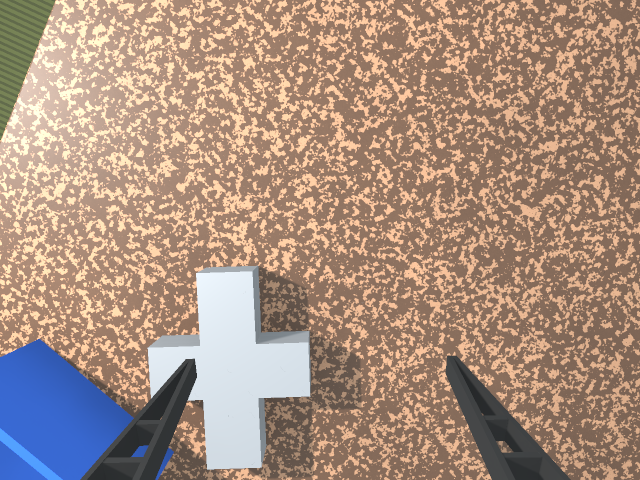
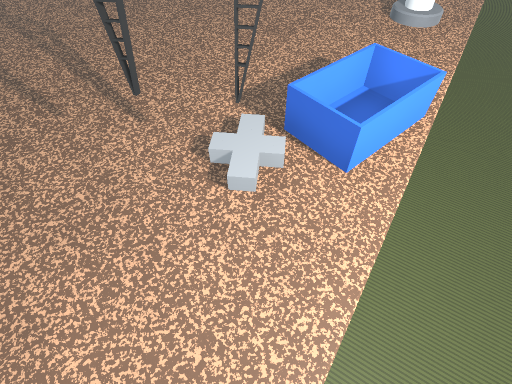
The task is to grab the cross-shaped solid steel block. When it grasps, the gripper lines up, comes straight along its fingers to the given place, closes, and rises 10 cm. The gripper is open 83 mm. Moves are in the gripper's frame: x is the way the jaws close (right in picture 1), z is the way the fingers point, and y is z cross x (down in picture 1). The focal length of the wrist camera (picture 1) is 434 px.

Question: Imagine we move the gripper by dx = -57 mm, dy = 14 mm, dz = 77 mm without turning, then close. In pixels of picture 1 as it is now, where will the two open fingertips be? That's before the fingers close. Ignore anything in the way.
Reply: (127, 300) and (290, 298)

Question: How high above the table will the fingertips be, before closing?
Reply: 9 mm

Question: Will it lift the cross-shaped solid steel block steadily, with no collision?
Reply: No

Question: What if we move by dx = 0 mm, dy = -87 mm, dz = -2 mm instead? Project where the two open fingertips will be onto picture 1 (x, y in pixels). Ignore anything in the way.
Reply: (158, 89) and (477, 85)

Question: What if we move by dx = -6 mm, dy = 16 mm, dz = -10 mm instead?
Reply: (173, 429) and (431, 426)

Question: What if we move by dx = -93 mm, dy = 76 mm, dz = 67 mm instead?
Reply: (70, 414) and (225, 412)

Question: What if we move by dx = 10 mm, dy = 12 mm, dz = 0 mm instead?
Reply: (228, 397) and (471, 393)

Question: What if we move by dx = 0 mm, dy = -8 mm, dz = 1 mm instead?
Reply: (195, 345) and (448, 342)
